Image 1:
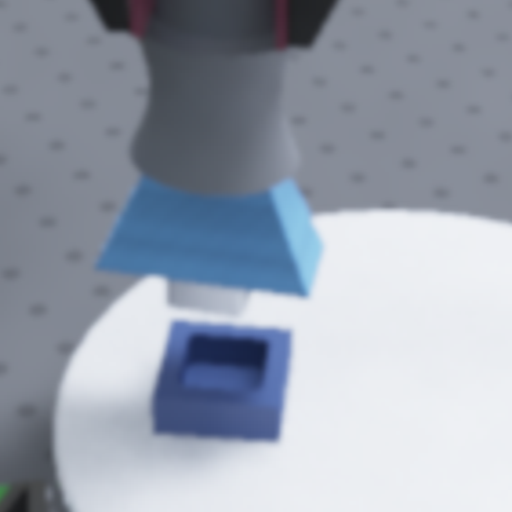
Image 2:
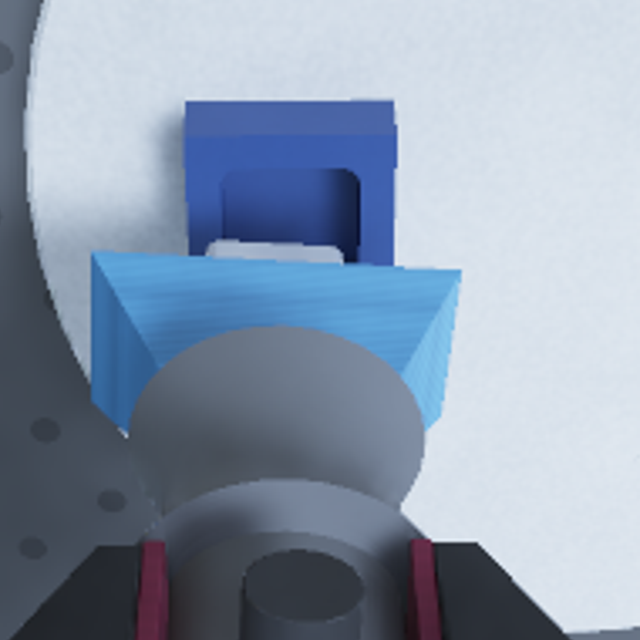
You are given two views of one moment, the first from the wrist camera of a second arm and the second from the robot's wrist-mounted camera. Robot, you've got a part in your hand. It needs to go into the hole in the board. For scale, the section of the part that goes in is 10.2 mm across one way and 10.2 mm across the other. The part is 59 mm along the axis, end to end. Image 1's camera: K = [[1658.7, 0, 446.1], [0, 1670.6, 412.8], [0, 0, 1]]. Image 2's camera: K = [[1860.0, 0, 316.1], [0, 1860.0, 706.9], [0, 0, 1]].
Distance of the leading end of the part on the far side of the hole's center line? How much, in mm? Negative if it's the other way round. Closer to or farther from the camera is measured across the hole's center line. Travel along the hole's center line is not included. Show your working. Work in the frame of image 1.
Image 1: tip at (211, 291), hole at (224, 361)
Image 2: tip at (271, 301), hole at (291, 233)
Let g be the gap along the axis, d the offset away from image 1's camera, and s the offset to the right in image 1
s ≈ -1.6 mm
In image 1 it looks 8.8 mm out along the axis: 0.78 g + 0.63 d = 8.8
In image 2 it looks 5.1 mm out along the axis: 0.47 g - 0.88 d - 0.11 s = 5.1
Solving: g = 11.0 mm, d = 0.3 mm
=> 0.3

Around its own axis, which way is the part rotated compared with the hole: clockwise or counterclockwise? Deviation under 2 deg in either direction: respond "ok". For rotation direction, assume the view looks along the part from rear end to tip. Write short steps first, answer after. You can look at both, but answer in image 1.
Across its tip, its midline runs from (174, 286) to (249, 297)
Matched to the hole, that would run from (173, 288) to (249, 295)
So it's rolled about 4° clockwise
=> Clockwise

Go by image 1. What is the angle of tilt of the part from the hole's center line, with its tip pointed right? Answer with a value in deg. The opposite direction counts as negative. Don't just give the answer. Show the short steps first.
Tip at (211, 291)
30 mm back along its center line: (216, 79)
If it were straight, that would be at (209, 81)
The difference has a component of 6.4 px right
At about 8.72 px/mm, that's 6.4 / 8.72 = 0.7 mm
Its rear end leans asin(0.7 / 30) = 1° that way, so its tip points left
=> -1
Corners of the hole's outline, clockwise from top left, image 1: (188, 332), (271, 338), (262, 391), (176, 384)
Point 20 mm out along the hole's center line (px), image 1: (224, 234)
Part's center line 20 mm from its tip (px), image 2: (277, 445)
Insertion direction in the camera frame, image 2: [-0.02, -0.67, 0.74]
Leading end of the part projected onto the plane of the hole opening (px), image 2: (271, 232)
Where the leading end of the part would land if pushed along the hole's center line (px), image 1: (212, 359)
